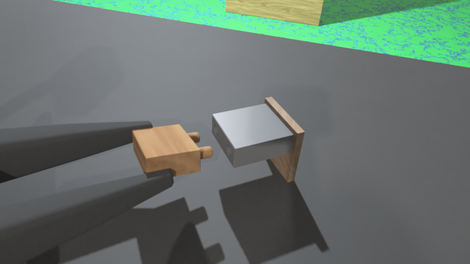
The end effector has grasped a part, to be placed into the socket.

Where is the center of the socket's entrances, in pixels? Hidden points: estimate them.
[222, 140]
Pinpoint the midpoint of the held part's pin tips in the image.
[204, 144]
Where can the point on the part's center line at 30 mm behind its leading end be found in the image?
[149, 152]
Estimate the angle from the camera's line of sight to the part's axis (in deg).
71 degrees
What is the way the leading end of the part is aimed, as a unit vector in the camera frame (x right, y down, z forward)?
[0.90, -0.13, 0.41]
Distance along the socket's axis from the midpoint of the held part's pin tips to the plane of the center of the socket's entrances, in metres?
0.0105 m
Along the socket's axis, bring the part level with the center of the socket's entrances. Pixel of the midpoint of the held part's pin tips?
[222, 140]
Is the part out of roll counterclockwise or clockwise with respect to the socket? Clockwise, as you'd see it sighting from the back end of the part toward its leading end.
counterclockwise
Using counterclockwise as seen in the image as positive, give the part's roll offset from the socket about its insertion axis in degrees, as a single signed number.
13
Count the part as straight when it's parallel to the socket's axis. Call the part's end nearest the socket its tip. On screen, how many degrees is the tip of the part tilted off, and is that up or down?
4°, down
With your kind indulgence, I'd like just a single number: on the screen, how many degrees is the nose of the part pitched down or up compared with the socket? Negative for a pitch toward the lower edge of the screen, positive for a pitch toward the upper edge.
-4°
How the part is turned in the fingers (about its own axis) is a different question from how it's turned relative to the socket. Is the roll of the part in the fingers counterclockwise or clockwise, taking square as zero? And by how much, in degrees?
counterclockwise, 13 degrees
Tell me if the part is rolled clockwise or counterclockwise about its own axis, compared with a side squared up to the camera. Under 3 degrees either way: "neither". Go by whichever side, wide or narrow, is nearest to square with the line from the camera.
clockwise
